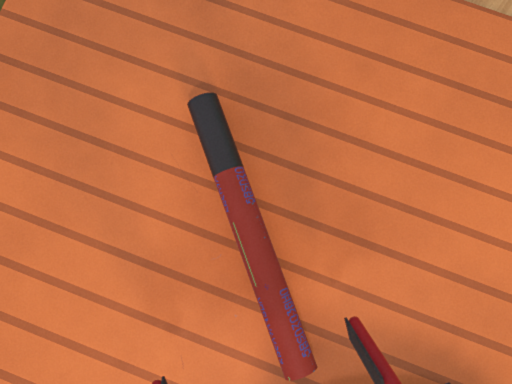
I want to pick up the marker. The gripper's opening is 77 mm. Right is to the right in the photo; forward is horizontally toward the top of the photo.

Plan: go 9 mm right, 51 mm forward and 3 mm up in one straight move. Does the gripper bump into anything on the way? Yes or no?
No
